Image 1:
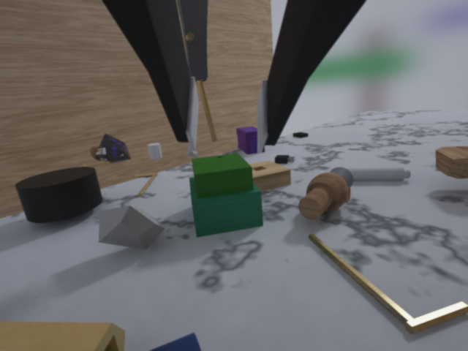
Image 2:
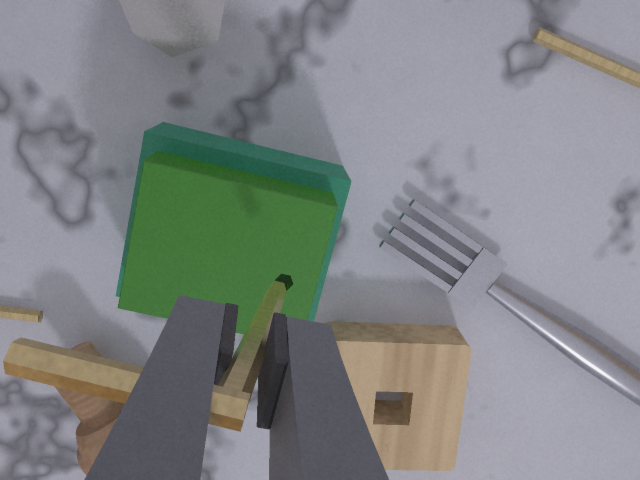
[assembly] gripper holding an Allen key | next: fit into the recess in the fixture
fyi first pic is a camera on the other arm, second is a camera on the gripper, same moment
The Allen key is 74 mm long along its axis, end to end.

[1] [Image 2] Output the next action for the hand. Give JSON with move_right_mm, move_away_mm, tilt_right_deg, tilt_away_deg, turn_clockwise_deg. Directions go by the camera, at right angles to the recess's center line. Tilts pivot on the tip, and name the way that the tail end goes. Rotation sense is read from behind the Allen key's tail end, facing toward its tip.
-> {"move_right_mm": 1.5, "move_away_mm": 3.2, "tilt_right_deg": 4, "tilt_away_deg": 10, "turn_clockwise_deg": 0}

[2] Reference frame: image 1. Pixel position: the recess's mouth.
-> [219, 157]

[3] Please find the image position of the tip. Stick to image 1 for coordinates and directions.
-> [214, 140]

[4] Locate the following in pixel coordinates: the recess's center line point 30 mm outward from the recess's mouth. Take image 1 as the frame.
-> [215, 119]

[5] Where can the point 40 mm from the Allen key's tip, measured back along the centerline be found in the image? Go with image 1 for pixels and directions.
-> [201, 88]

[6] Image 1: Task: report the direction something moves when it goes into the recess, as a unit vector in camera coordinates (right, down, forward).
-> [0.09, 0.95, 0.30]

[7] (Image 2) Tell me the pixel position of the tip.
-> [277, 289]

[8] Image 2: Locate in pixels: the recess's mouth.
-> [284, 282]

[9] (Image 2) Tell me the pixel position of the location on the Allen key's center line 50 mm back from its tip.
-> [250, 353]

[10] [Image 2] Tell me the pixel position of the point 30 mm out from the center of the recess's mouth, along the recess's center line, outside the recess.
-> [283, 332]

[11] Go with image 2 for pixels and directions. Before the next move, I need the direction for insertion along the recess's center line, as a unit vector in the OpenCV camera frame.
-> [-0.05, -0.28, 0.96]

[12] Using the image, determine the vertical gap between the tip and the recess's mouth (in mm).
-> 14 mm

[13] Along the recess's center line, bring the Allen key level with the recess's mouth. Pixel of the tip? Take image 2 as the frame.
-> [278, 270]

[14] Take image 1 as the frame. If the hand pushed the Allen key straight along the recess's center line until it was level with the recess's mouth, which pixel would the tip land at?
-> [216, 158]
